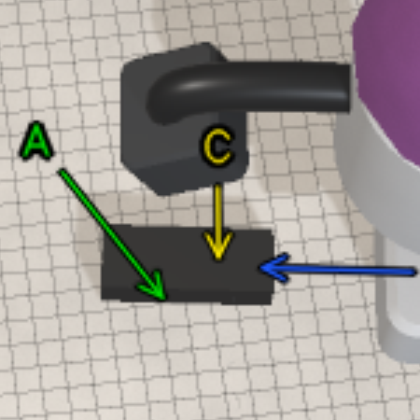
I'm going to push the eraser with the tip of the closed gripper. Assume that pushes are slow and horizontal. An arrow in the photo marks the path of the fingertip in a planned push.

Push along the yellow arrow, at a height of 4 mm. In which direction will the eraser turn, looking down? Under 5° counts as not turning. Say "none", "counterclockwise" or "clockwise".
clockwise
